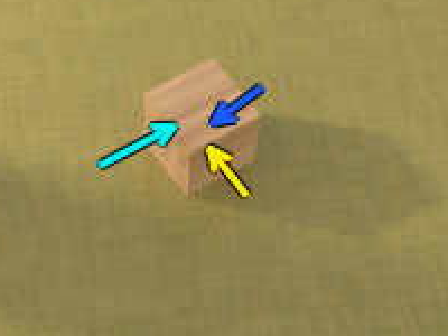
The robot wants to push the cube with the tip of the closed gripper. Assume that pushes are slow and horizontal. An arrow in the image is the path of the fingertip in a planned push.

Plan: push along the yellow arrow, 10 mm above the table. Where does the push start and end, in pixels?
From (245, 194) to (210, 149)

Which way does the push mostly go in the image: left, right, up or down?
up

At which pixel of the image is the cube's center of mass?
(200, 127)

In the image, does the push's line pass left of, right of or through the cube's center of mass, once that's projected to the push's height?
Through it

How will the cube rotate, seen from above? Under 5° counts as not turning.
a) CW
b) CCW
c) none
c
